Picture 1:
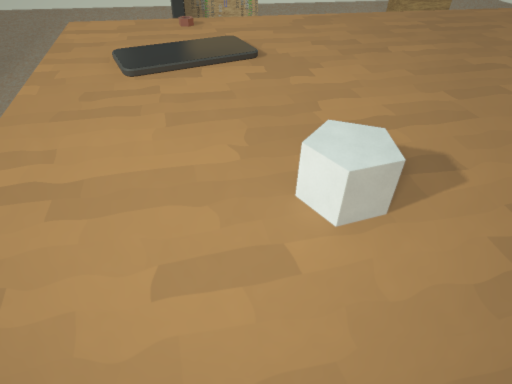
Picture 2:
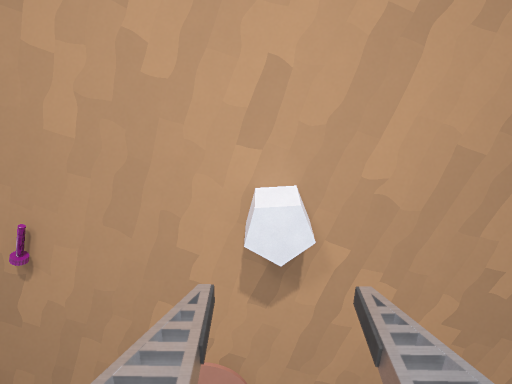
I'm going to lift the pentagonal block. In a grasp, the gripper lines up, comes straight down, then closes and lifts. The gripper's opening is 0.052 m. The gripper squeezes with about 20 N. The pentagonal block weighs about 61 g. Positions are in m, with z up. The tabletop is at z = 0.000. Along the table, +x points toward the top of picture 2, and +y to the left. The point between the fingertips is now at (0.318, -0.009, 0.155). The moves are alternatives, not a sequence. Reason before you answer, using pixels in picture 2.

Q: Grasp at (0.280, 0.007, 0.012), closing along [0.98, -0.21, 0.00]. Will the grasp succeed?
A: Open fingertips: (244, 241) and (257, 183)
Their height above the table: 0.012 m
Way in: clear.
The fingers overlap it by 0.025 m from their tips.
Width at the pads: 0.034 m
Once gripped, the pads press on it about 20° from head-on.
Weight: about 61 g
Center of mass: (278, 222), 0.022 m horizontally from the middle of where it's gripped
The pads can hold that.
Answer: Yes

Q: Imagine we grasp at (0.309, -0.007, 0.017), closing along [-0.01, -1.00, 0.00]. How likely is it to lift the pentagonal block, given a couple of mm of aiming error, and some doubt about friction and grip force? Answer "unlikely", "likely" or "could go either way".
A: Open fingertips: (234, 181) and (304, 181)
Their height above the table: 0.017 m
Way in: clear.
Between the pads: nothing. They close 0.006 m to the side of it.
Answer: unlikely
